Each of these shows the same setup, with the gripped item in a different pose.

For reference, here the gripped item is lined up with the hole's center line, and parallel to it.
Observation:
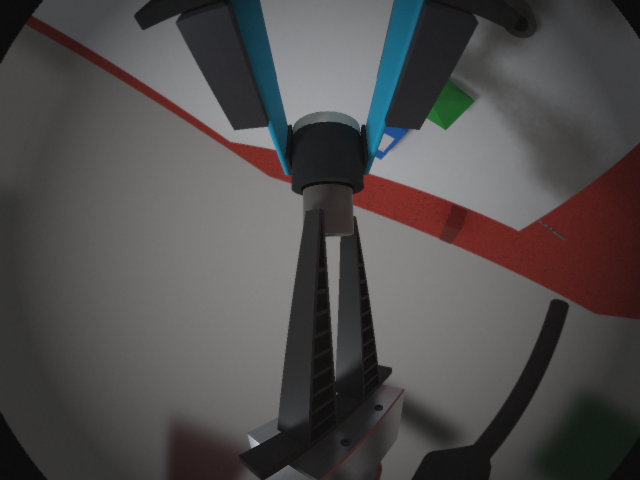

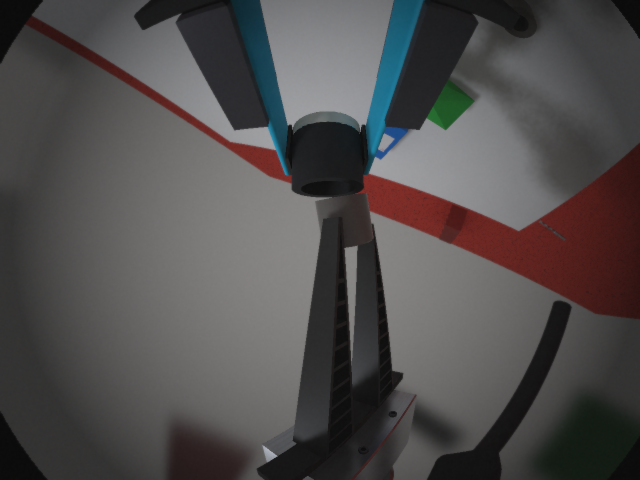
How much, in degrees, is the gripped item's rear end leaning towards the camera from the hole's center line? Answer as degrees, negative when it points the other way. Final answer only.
-12

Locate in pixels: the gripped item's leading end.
[340, 197]

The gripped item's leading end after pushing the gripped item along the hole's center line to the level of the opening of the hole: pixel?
[340, 185]

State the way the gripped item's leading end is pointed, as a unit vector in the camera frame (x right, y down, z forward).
[-0.16, -0.98, -0.13]

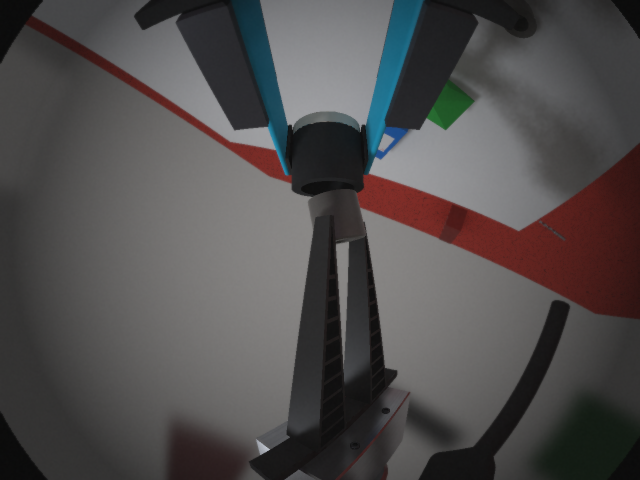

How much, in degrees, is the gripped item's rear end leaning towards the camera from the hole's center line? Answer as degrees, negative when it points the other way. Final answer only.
3

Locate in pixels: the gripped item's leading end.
[332, 198]

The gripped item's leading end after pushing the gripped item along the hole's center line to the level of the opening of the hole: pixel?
[331, 188]

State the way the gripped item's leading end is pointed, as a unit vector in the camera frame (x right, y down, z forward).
[-0.20, -0.97, 0.12]

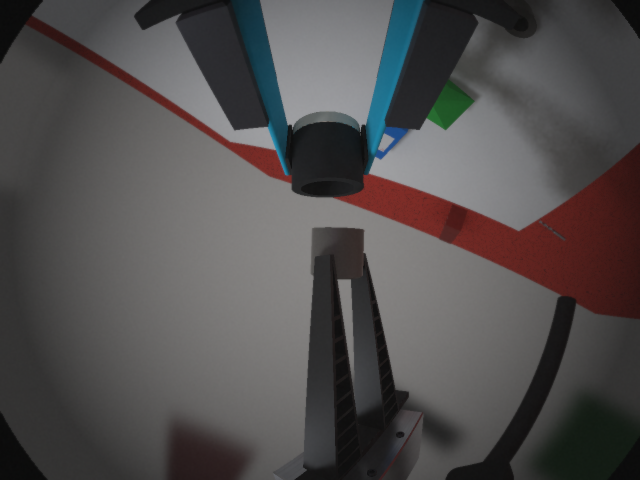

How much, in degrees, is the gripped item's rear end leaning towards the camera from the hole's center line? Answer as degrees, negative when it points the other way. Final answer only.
-2

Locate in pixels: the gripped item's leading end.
[338, 229]

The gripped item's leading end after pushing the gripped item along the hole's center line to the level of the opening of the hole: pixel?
[336, 186]

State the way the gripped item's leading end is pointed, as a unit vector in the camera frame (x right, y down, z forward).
[0.03, -1.00, 0.03]

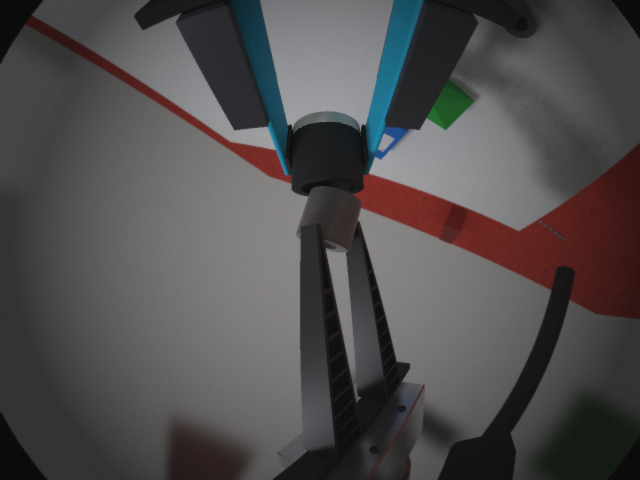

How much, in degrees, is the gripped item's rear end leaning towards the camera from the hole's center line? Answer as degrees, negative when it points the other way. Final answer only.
10

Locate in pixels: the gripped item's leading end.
[335, 199]

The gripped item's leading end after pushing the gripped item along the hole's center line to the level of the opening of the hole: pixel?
[335, 184]

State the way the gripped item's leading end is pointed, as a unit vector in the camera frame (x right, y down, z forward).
[0.28, -0.94, 0.21]

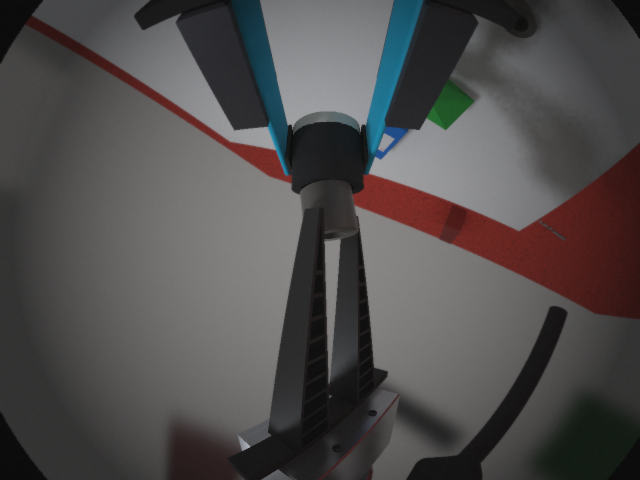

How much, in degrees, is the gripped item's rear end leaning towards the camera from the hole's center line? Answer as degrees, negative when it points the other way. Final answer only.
8

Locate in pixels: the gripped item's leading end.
[325, 191]

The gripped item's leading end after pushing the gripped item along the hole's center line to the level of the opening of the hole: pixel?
[325, 186]

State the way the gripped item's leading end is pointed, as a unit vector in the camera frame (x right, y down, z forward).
[-0.13, -0.97, 0.20]

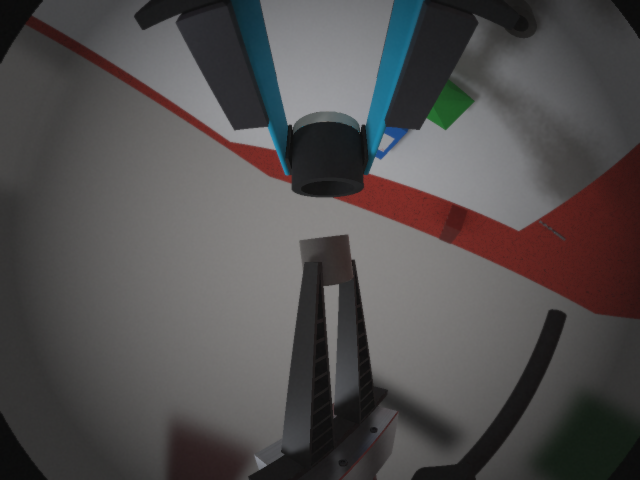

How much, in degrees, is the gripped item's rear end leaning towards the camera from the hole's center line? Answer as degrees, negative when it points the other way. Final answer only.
-3

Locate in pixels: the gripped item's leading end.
[323, 237]

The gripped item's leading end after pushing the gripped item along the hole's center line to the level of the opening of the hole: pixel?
[322, 190]

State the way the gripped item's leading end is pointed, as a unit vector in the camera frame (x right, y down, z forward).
[-0.12, -0.99, 0.00]

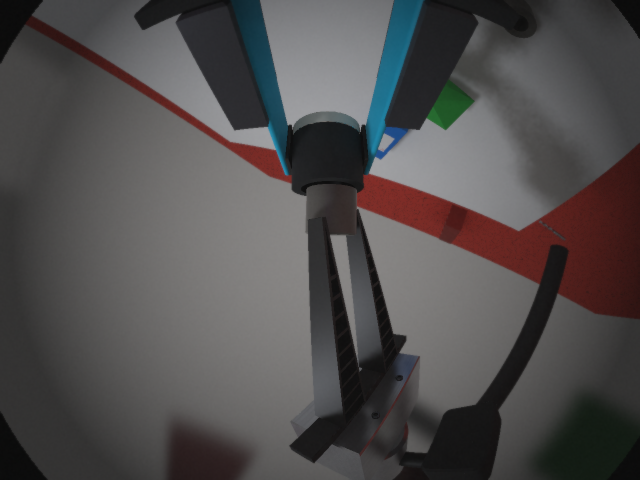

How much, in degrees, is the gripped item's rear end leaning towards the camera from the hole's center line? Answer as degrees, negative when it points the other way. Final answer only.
-3

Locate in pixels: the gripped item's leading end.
[331, 190]

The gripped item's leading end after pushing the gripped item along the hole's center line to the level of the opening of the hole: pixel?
[331, 188]

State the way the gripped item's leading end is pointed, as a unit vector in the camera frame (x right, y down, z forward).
[0.03, -1.00, 0.01]
